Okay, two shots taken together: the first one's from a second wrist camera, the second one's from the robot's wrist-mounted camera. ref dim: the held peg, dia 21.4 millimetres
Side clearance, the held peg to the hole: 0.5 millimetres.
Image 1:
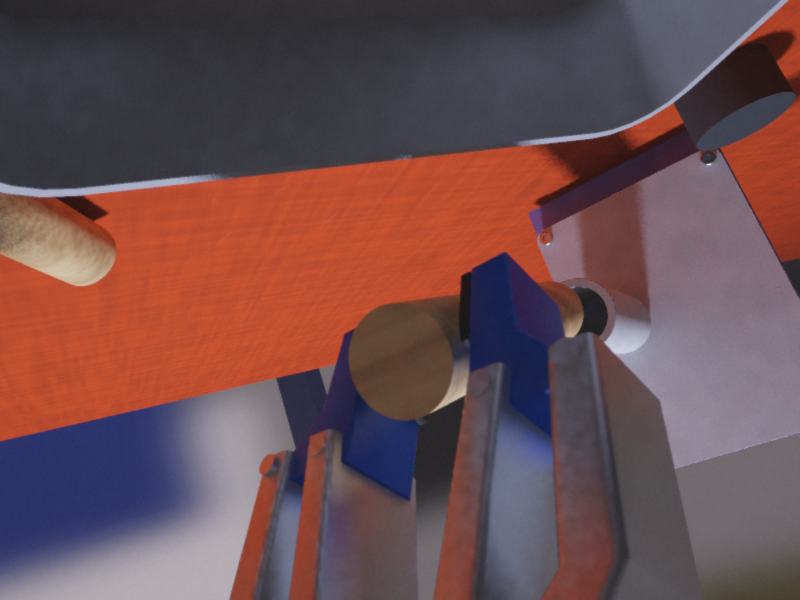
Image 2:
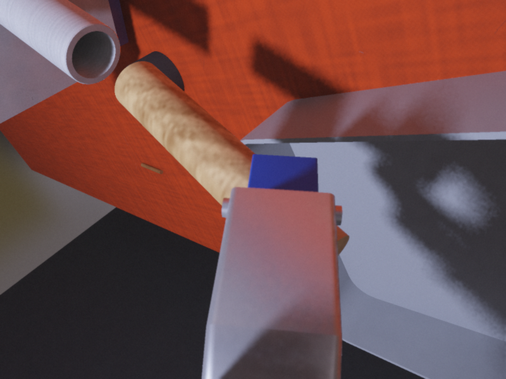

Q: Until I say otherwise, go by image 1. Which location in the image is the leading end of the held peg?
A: [550, 313]

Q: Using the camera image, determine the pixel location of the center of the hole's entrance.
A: [577, 315]

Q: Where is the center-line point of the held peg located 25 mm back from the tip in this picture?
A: [529, 320]

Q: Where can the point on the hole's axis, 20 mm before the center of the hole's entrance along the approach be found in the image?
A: [562, 312]

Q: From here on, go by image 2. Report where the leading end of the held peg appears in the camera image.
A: [138, 84]

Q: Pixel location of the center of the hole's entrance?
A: [94, 55]

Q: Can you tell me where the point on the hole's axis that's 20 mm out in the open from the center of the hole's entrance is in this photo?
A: [123, 75]

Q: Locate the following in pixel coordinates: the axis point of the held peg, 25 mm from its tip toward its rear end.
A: [171, 116]

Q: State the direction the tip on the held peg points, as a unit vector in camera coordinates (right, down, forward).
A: [-0.66, -0.62, 0.42]

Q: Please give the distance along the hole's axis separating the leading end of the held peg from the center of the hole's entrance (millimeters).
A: 31

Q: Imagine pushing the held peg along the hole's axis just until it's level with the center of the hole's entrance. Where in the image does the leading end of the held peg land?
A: [93, 53]

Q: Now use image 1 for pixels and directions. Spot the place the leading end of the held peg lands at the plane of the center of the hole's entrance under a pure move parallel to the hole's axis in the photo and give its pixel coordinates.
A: [574, 317]

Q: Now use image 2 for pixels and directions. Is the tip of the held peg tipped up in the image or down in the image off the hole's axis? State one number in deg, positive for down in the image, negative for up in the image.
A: -6

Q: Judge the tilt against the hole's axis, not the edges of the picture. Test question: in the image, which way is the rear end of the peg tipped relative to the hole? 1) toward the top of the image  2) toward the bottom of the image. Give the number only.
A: 2

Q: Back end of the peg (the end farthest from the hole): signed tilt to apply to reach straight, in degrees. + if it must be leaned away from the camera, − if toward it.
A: 5°

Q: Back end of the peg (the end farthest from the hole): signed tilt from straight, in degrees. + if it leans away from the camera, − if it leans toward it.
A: -5°

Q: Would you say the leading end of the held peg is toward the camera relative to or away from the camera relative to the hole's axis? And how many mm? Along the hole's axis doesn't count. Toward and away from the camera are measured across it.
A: 1 mm toward

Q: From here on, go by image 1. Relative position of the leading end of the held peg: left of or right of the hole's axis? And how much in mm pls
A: 1 mm left

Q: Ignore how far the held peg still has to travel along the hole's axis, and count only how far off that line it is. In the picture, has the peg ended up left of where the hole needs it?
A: Yes
